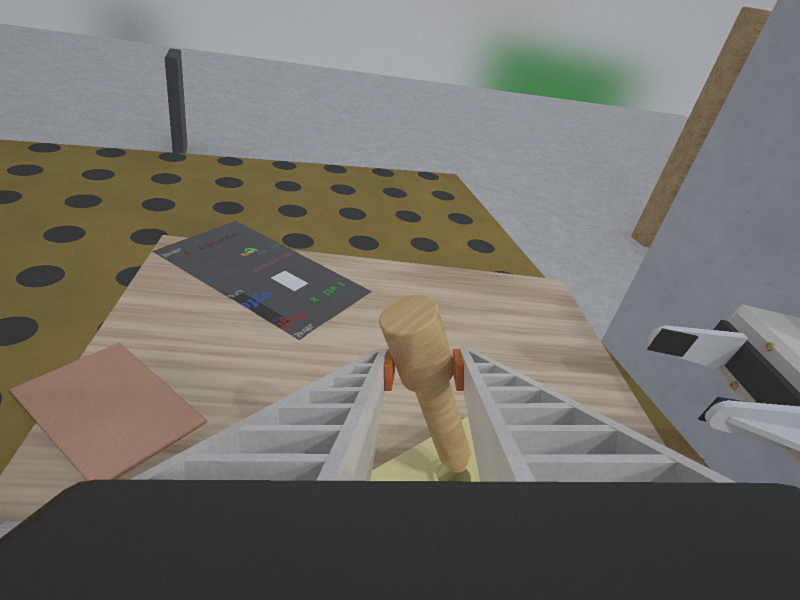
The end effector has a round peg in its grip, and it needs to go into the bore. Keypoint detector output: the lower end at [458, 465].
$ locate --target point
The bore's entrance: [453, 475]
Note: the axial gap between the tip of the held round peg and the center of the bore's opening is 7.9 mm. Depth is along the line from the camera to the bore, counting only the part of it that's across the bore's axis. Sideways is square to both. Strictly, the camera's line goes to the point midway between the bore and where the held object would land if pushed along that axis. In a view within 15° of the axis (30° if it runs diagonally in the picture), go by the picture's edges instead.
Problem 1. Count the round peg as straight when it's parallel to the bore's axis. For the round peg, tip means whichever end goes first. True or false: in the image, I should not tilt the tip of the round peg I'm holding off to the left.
False
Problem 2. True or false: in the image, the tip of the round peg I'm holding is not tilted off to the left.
True
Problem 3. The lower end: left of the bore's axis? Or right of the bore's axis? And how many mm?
right, 0.2 mm
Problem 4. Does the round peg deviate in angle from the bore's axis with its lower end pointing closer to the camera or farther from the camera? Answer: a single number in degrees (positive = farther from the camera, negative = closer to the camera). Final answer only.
13
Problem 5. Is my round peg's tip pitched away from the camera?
Yes.
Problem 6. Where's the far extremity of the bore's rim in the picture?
[458, 462]
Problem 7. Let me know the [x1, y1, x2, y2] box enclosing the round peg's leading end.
[450, 457, 466, 472]
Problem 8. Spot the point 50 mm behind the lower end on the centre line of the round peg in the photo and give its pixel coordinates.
[430, 380]
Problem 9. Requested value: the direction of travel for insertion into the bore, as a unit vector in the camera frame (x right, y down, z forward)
[-0.17, 0.81, 0.56]
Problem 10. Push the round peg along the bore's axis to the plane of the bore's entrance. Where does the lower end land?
[453, 477]
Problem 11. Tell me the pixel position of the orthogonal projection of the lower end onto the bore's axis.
[458, 463]
